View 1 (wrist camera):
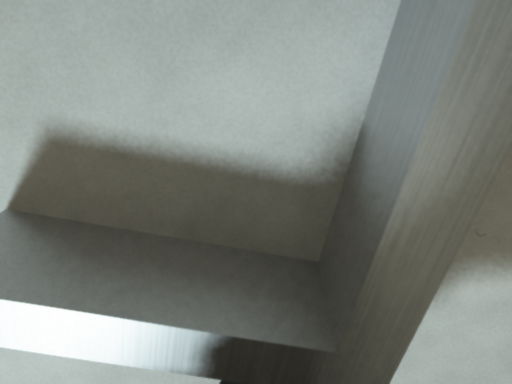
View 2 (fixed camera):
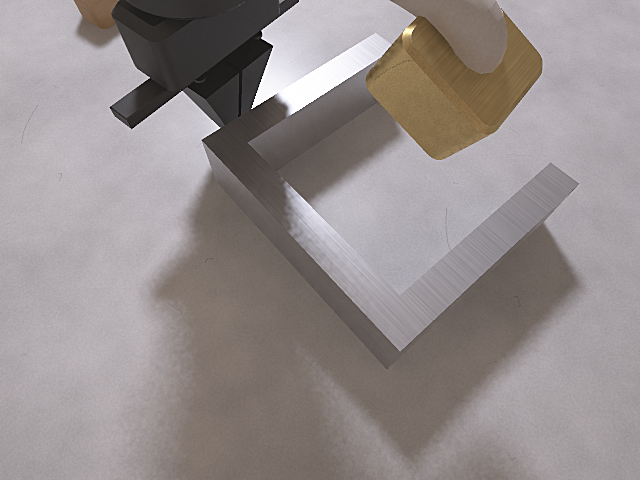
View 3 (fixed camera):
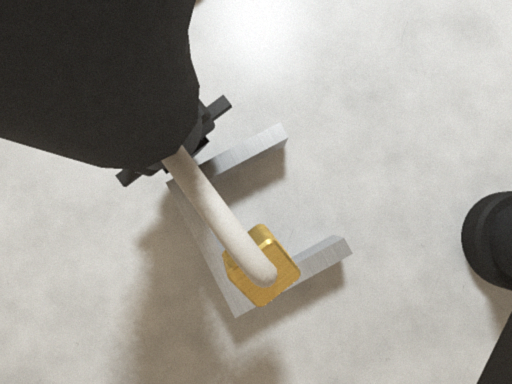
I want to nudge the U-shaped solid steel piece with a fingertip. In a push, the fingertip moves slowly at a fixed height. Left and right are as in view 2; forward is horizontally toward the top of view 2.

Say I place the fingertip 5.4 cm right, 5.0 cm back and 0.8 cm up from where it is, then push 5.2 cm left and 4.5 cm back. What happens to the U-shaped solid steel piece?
It slides, and turns counterclockwise by about 10° (seen from above).
